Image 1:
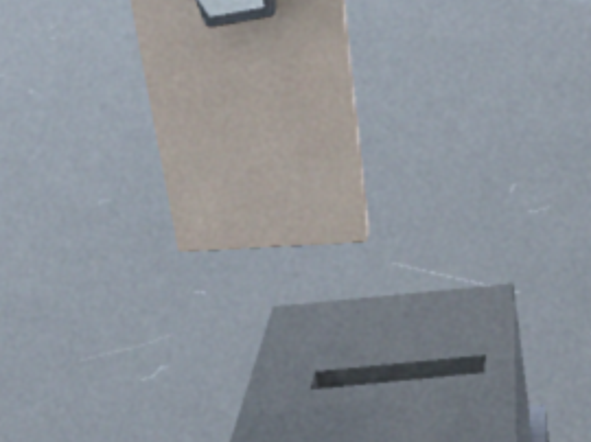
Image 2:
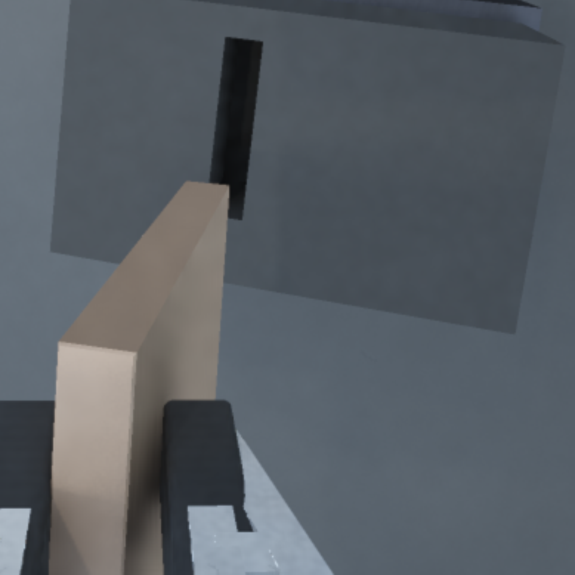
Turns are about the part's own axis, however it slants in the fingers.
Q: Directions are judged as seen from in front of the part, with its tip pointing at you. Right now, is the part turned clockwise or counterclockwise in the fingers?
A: counterclockwise
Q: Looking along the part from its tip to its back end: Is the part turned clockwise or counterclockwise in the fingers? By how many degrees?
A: 2° counterclockwise
